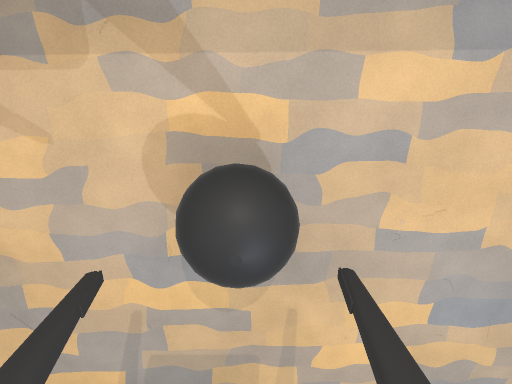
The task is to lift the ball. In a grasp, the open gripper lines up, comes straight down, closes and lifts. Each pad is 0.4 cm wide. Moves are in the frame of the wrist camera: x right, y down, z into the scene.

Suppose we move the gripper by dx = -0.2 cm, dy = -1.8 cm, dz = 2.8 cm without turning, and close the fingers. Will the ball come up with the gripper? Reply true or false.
true

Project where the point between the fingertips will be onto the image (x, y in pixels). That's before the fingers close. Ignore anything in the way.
(223, 215)

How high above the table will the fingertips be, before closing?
2.8 cm

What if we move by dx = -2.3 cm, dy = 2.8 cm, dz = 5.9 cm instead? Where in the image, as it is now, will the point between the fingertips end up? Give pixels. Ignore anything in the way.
(184, 304)

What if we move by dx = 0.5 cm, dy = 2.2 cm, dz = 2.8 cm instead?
(239, 312)
